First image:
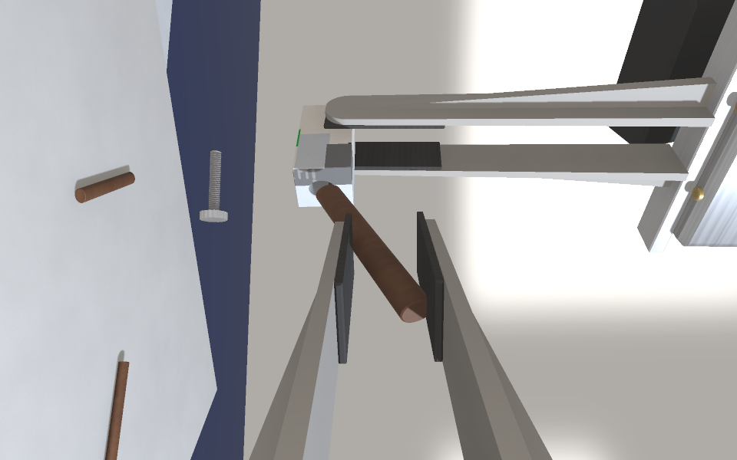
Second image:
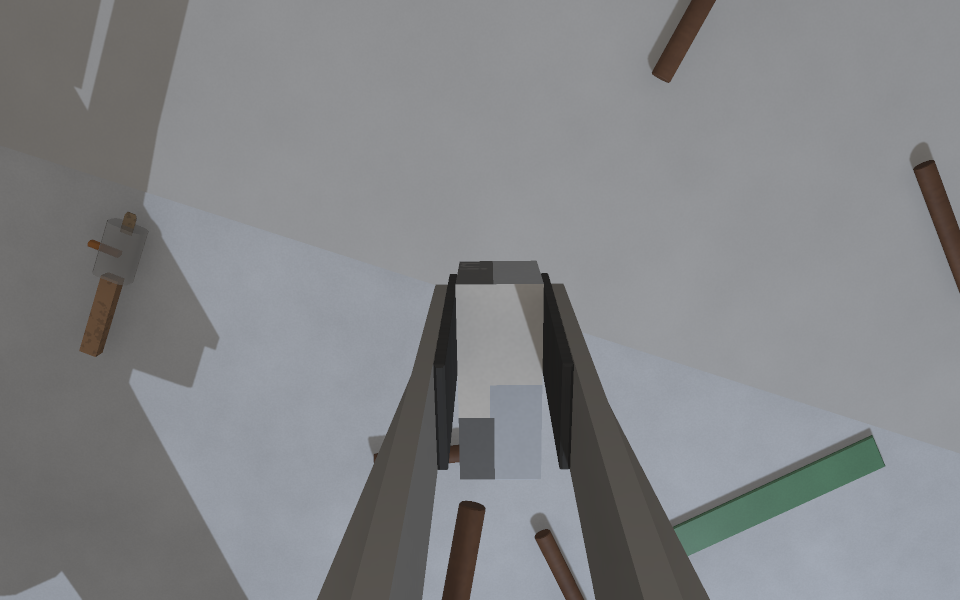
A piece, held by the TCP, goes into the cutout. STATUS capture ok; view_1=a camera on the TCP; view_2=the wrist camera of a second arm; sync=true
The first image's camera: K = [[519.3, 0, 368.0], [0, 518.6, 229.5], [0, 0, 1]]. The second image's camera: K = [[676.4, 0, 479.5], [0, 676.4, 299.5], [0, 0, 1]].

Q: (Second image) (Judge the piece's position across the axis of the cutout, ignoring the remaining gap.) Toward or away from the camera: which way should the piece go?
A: Away from the camera
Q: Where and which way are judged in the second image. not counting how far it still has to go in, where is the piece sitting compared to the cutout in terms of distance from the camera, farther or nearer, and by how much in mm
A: nearer, 2.9 mm
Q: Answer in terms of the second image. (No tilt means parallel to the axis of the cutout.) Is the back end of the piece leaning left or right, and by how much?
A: Left, 11°
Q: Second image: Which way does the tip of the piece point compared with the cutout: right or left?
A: Right
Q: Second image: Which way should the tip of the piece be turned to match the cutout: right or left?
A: Left
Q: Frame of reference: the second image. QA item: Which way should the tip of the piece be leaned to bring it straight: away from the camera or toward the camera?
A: The tip should be leaned 22° toward the camera.
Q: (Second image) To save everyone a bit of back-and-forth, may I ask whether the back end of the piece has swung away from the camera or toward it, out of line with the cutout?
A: Toward
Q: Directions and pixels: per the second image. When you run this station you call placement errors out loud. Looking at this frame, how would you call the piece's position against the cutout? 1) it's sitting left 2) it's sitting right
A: 1
